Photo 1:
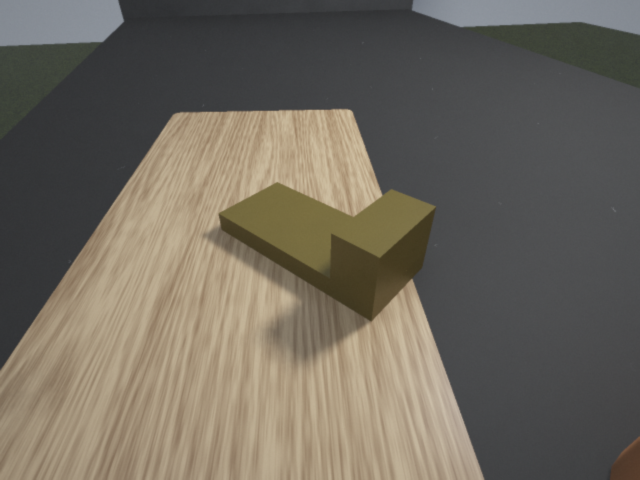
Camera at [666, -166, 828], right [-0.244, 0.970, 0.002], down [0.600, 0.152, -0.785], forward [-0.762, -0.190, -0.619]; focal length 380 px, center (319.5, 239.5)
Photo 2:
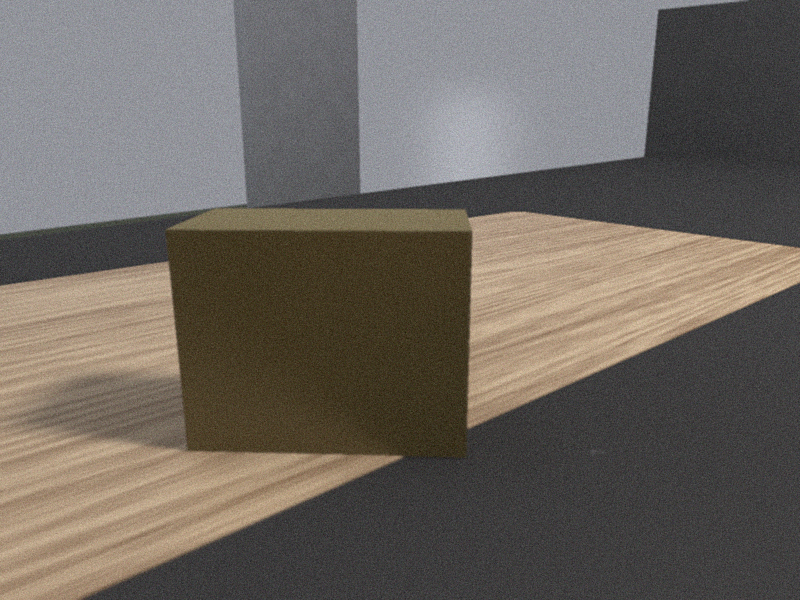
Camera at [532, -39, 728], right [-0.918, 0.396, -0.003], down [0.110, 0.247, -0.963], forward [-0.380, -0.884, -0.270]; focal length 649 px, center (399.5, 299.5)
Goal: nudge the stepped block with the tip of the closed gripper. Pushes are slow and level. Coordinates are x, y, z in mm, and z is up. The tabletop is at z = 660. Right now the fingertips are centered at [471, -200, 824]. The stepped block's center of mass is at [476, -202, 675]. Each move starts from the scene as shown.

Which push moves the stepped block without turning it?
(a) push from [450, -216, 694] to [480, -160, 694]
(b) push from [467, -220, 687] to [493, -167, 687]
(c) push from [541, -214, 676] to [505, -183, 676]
(b)
